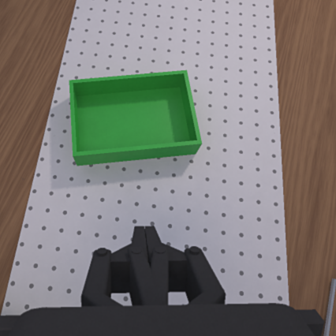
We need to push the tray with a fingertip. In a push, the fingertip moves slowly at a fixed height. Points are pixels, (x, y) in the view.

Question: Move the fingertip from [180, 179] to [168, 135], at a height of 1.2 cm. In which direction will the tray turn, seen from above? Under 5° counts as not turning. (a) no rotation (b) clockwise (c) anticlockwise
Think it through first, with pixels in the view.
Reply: In the view, it goes mostly up.
The center of mass is at [132, 119].
The push's line passes right of the center of mass.
Pushing up, right of the center of mass, turns it counterclockwise.
Answer: c
